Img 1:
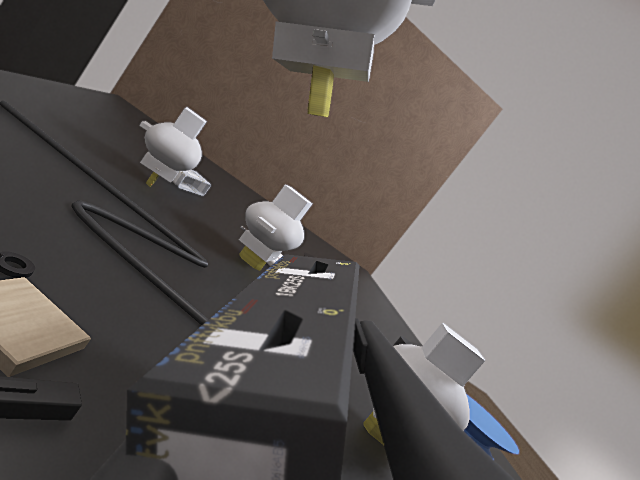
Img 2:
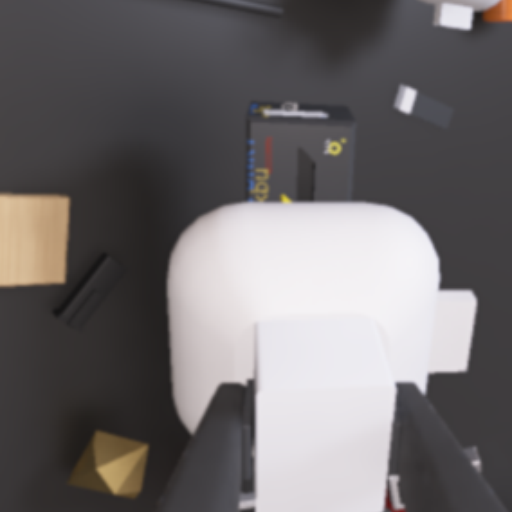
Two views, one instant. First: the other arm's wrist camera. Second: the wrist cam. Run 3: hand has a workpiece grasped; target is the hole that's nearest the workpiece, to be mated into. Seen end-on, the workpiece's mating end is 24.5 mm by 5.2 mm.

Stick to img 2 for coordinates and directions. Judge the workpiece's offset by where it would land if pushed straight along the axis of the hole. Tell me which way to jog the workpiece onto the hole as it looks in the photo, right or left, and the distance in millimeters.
Right, 4.9 millimeters
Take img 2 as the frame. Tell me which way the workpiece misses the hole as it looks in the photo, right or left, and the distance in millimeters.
Left, 4.9 millimeters
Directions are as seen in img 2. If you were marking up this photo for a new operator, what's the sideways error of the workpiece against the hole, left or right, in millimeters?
Left, 4.9 mm
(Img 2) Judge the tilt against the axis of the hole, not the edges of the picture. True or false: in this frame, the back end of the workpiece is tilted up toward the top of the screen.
False
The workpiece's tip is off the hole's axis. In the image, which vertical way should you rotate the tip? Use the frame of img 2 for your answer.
Down
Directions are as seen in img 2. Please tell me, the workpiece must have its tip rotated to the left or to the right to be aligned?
To the right.
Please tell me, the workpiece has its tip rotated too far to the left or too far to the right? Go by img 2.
Too far to the left.
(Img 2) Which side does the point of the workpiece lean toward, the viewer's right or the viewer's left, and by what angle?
The viewer's left, 3°
